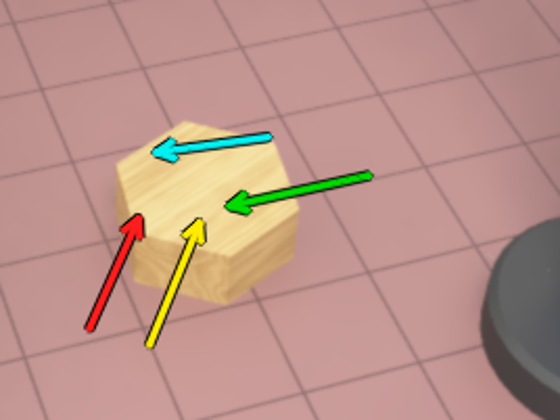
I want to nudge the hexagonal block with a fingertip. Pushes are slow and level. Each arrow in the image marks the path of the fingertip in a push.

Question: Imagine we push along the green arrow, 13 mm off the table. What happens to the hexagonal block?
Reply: It slides along with almost no turn.
